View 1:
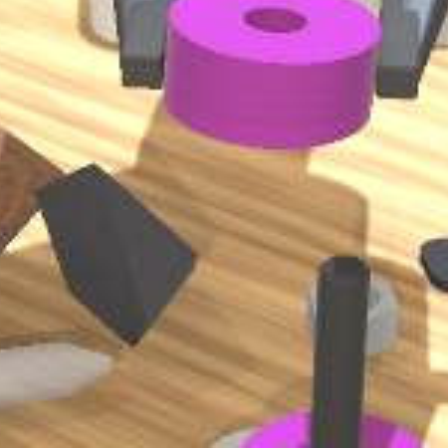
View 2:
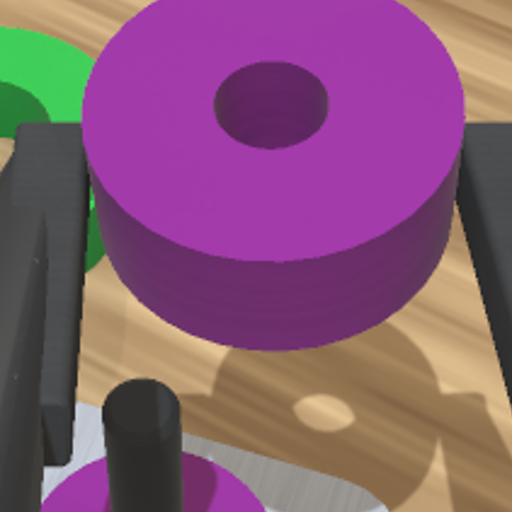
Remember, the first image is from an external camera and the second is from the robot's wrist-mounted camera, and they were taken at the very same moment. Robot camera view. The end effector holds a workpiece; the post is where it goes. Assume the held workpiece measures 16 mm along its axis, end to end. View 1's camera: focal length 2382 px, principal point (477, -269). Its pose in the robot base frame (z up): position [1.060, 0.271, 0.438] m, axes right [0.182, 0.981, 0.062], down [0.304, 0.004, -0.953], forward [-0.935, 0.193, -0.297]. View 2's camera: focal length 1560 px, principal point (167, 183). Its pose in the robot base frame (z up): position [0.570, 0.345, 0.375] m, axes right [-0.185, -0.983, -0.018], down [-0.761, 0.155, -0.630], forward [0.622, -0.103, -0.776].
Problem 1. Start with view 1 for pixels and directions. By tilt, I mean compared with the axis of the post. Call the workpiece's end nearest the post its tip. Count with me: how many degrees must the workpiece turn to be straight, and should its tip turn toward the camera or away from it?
2 degrees, away from the camera.
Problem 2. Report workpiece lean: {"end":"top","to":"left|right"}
{"end":"top","to":"right"}
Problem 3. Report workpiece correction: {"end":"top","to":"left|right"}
{"end":"top","to":"left"}
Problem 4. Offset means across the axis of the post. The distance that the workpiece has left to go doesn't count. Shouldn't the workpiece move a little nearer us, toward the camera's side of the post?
No
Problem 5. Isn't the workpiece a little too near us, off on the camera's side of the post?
Yes
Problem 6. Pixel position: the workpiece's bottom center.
(267, 103)
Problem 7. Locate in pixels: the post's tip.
(344, 264)
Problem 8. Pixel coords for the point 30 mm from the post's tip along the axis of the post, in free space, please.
(352, 119)
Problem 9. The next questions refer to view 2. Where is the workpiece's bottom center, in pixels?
(274, 201)
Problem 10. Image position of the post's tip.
(140, 406)
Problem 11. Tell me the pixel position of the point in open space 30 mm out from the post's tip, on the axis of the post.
(132, 263)
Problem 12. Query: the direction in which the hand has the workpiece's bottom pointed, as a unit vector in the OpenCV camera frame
[0.07, 0.60, 0.79]
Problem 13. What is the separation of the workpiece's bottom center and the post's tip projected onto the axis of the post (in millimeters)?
34.7 mm
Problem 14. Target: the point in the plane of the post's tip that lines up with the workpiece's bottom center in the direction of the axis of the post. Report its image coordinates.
(264, 373)
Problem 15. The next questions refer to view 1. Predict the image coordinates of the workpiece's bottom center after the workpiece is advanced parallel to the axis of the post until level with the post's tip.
(260, 273)
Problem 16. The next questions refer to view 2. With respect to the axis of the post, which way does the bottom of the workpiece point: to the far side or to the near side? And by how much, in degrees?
Far side, 2 deg
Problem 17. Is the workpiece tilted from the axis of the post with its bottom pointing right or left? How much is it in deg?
Right, 3 deg
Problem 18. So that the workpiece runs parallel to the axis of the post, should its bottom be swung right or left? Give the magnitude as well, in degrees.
Left, 3 deg
